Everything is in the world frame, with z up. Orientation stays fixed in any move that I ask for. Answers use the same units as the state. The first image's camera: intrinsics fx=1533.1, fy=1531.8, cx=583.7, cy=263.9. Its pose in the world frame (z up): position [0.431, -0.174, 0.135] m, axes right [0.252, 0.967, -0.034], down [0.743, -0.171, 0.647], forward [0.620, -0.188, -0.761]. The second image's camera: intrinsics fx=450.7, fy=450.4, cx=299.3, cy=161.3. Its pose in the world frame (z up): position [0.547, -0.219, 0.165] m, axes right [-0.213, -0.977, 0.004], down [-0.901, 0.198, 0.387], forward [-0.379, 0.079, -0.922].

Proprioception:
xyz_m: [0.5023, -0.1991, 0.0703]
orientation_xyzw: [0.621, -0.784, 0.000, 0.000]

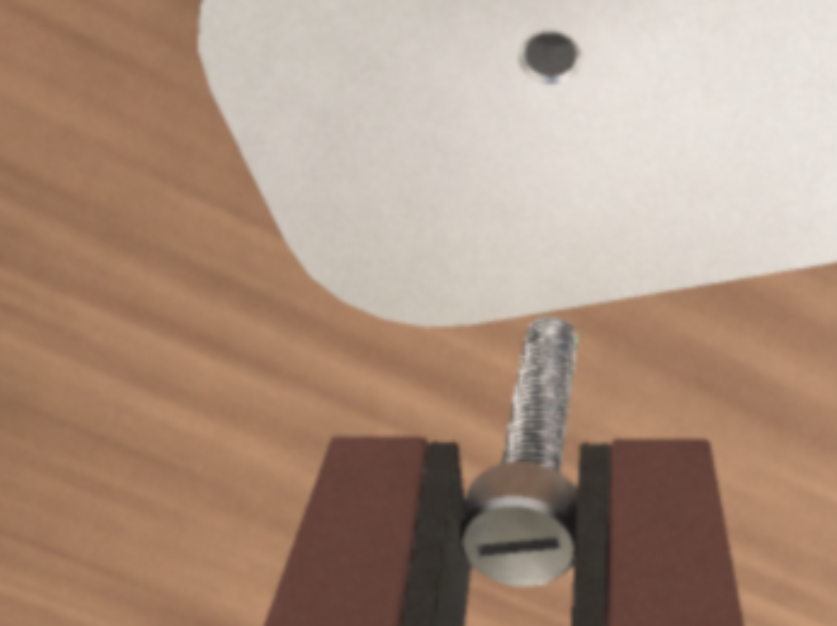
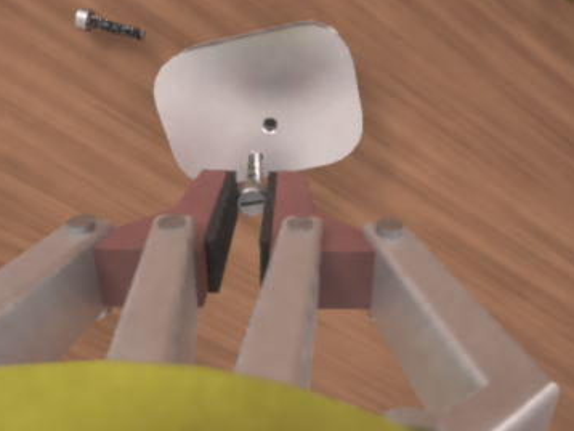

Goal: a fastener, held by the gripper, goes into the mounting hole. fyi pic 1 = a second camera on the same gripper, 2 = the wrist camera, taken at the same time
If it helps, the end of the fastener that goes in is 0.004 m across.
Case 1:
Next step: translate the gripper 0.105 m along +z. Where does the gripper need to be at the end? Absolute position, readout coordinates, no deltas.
[0.5023, -0.1991, 0.1753]

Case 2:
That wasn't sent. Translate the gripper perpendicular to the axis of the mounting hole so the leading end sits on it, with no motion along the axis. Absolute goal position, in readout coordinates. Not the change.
[0.4997, -0.2003, 0.0703]
